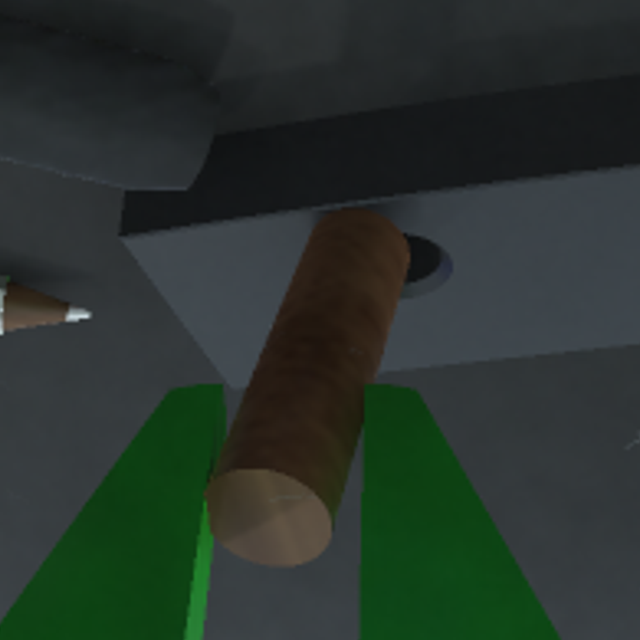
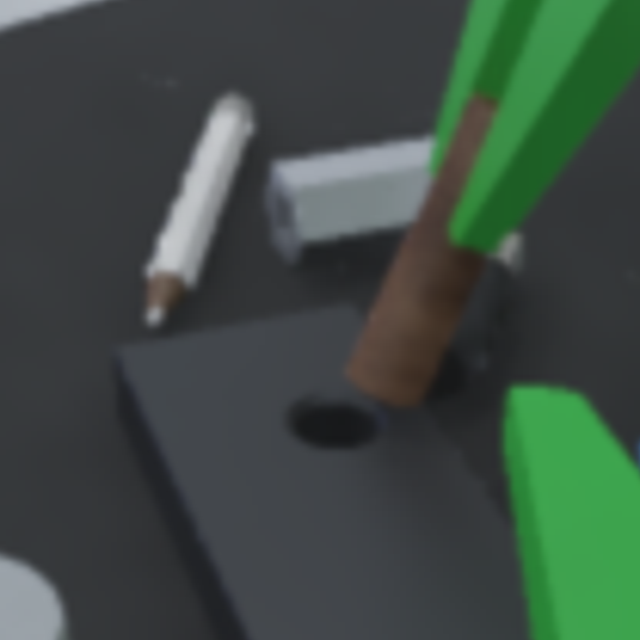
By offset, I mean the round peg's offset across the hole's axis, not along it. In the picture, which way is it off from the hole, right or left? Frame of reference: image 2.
right

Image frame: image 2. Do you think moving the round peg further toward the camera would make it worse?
No

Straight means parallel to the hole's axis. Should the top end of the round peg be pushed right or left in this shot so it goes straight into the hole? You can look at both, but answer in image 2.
Left.

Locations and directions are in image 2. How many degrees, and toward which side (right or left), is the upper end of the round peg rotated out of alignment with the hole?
22.3° to the right

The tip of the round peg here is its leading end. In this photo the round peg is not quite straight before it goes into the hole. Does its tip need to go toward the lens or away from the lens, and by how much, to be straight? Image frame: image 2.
Away from the lens, 13.7°

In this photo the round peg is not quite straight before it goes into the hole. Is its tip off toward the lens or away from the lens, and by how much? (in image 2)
Toward the lens, 13.7°
